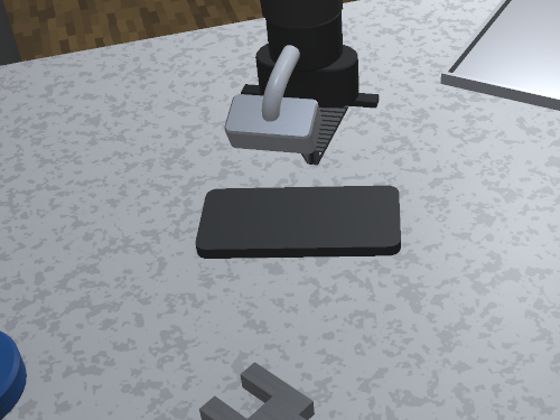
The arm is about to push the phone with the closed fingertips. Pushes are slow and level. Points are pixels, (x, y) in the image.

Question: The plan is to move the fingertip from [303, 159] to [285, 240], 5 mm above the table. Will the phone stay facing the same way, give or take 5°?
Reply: No
